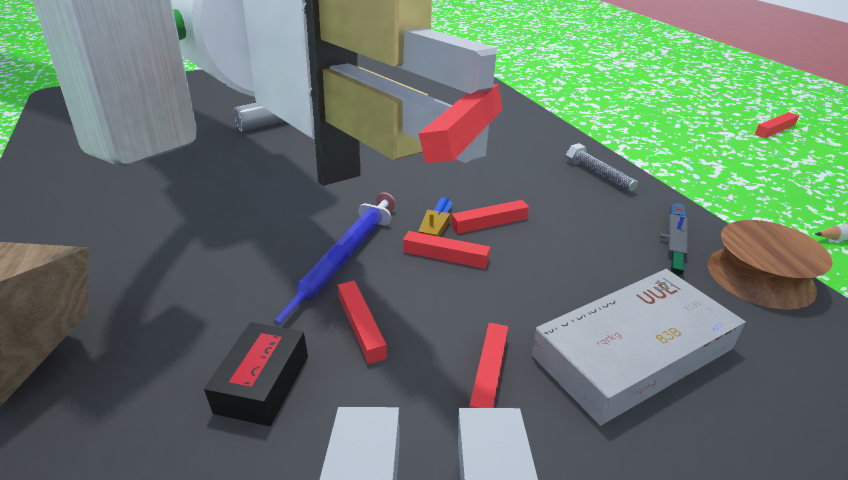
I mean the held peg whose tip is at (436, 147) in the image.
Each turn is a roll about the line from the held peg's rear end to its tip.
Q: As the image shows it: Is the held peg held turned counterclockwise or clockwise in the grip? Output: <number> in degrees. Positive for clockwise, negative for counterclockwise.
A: -17
